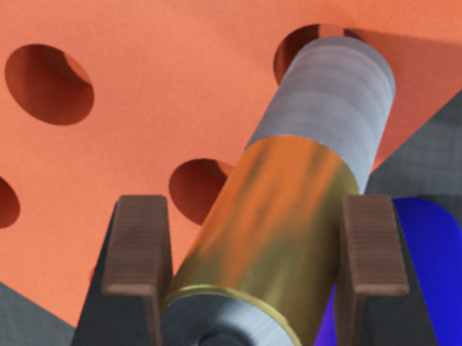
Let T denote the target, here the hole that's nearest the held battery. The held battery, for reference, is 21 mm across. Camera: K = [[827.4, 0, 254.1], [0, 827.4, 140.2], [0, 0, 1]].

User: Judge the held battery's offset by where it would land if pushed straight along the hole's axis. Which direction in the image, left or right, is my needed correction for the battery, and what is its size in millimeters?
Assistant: Left, 3.8 mm
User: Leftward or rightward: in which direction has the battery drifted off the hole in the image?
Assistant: Rightward
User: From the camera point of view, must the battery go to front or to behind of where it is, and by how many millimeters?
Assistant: To behind, 0.8 mm
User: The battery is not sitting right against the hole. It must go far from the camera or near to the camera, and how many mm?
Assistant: Far from the camera, by 0.8 mm.
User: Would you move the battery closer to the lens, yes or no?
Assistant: No
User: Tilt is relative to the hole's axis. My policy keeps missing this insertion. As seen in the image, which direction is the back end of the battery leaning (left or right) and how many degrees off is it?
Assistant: Left, 3.9 degrees
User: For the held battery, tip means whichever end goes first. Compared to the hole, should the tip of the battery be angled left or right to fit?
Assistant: Left.
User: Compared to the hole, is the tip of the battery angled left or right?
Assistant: Right.
